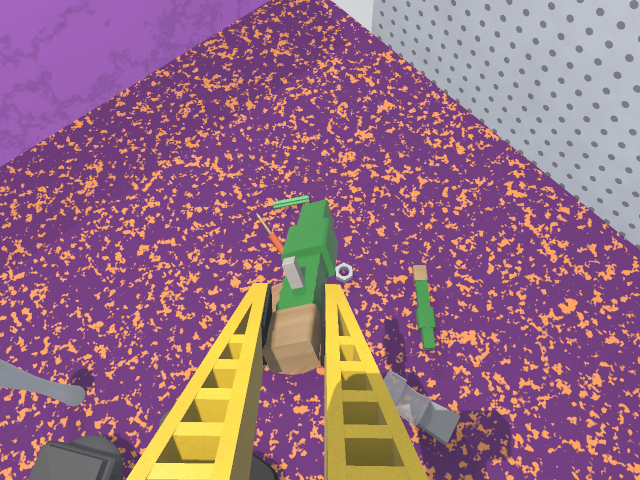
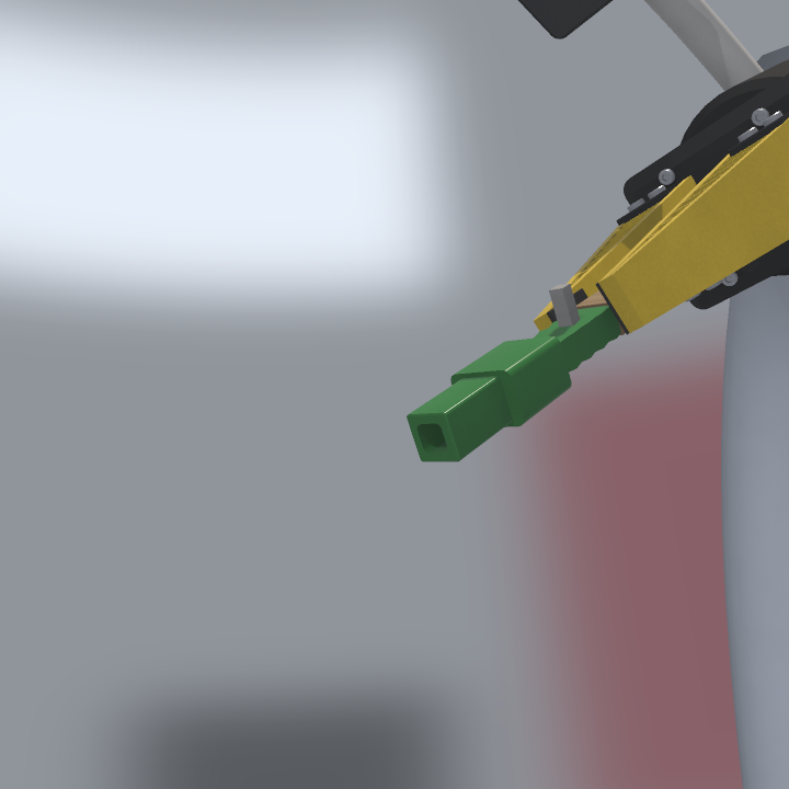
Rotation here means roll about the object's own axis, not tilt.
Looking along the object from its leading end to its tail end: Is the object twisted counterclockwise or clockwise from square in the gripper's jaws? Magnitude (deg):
clockwise, 19 deg
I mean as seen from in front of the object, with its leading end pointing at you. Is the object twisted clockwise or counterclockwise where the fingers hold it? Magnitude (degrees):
clockwise, 19 deg
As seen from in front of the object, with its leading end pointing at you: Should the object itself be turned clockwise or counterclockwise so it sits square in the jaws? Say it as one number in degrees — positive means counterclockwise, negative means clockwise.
19
